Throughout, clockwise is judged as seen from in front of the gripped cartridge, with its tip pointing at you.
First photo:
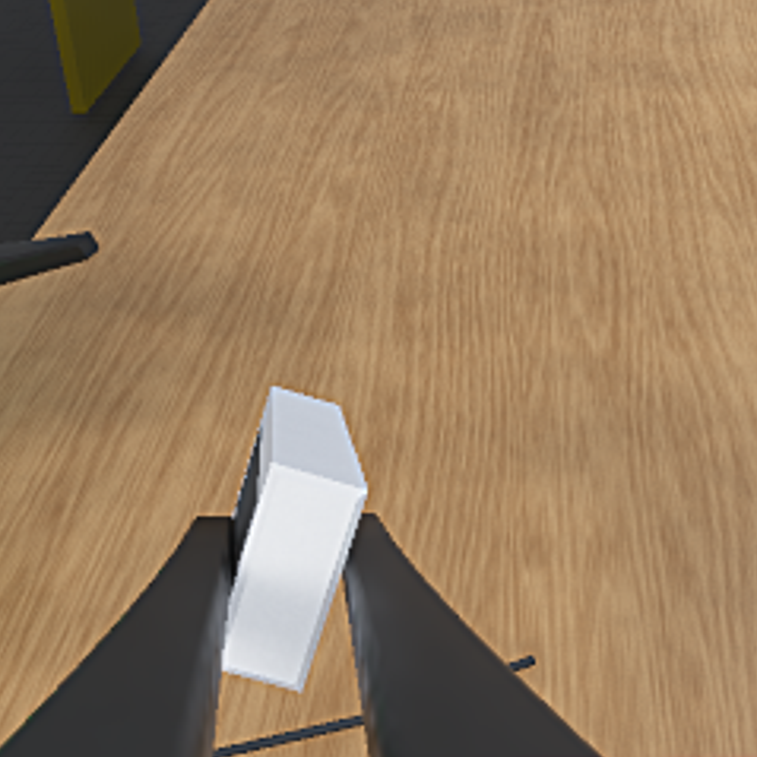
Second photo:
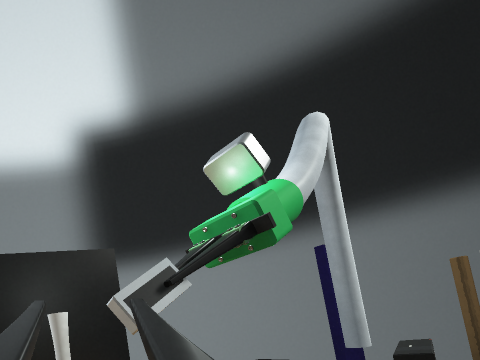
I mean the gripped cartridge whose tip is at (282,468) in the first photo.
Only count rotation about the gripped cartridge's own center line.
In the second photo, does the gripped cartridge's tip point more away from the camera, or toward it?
toward

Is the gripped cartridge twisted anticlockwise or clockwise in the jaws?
anticlockwise

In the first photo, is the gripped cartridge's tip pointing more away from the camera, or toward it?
away

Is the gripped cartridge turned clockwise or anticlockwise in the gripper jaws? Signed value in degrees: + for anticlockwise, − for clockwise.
18
